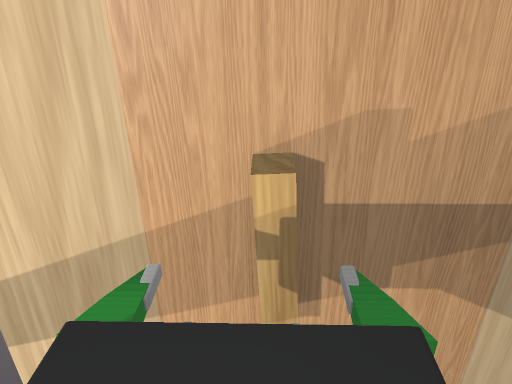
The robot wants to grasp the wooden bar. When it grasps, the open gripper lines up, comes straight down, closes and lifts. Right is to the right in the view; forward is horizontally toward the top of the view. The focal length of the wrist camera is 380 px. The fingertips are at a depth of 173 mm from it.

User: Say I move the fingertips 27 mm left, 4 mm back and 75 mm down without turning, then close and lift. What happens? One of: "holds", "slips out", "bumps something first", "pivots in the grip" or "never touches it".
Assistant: bumps something first

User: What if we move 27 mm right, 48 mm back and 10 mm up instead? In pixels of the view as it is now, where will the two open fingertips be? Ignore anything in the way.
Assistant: (223, 360) and (390, 363)

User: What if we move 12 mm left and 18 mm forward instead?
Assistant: (129, 235) and (315, 237)
